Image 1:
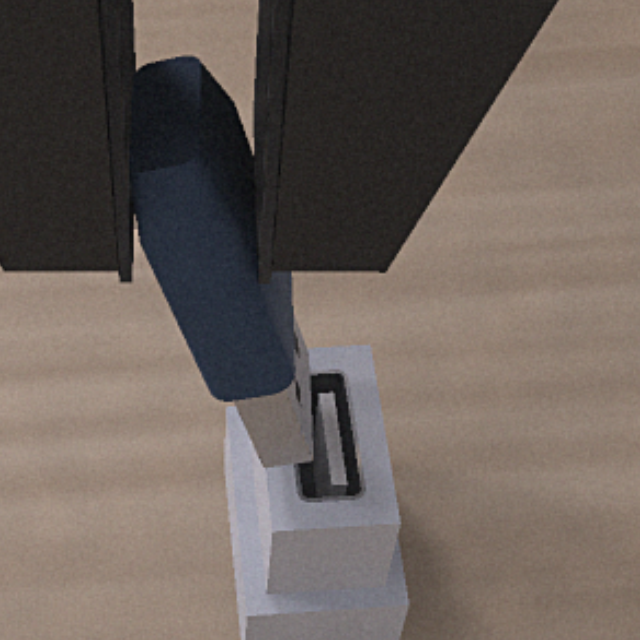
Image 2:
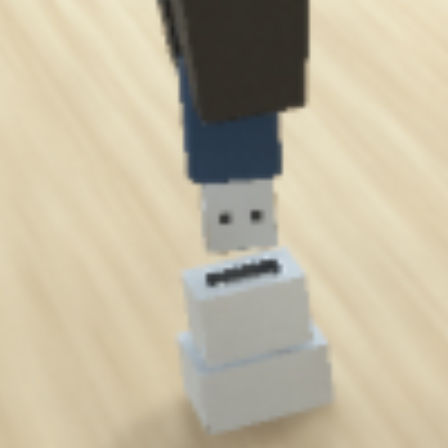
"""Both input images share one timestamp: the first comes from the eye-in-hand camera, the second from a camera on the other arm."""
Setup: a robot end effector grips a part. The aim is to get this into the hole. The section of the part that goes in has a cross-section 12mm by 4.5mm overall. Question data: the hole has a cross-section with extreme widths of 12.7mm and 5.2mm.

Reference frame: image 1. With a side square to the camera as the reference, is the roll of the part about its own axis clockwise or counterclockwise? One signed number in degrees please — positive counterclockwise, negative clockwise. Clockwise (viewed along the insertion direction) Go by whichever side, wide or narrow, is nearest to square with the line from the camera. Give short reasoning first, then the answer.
Across its tip, its midline runs from [262, 414] to [311, 406]
Square to the camera, that would run from [263, 419] to [310, 400]
So it's rolled about 16° clockwise
Answer: -16
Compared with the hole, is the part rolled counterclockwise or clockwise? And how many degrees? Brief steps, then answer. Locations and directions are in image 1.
Across its tip, its midline runs from [262, 414] to [311, 406]
Matched to the hole, that would run from [262, 415] to [311, 404]
So it's rolled about 4° clockwise
Answer: 4° clockwise
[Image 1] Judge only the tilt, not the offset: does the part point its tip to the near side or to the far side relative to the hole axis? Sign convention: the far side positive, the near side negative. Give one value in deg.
-3
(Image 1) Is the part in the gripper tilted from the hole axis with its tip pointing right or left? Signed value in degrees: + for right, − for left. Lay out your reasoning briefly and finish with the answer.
Tip at [287, 410]
30 mm back along its center line: [191, 176]
If it were straight, that would be at [308, 194]
The difference has a component of 120.3 px left
At about 13.72 px/mm, that's 120.3 / 13.72 = 8.8 mm
Its top leans asin(8.8 / 30) = 17° that way, so its tip points right
Answer: 17
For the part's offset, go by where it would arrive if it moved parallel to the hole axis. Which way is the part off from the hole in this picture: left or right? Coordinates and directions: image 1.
left
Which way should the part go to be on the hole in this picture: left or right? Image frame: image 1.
right
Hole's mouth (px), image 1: [323, 434]
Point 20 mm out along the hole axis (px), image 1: [341, 306]
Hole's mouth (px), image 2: [243, 273]
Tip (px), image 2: [241, 248]
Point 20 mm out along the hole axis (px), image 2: [229, 166]
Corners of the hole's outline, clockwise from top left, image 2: [202, 274], [274, 257], [284, 271], [210, 288]
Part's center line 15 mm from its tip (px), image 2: [234, 160]
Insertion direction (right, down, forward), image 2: [0.02, 0.84, 0.53]
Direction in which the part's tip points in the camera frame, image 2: [0.04, 0.96, 0.26]
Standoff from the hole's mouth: 2.9 mm
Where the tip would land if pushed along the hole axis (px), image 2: [243, 263]
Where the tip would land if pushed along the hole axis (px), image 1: [285, 426]
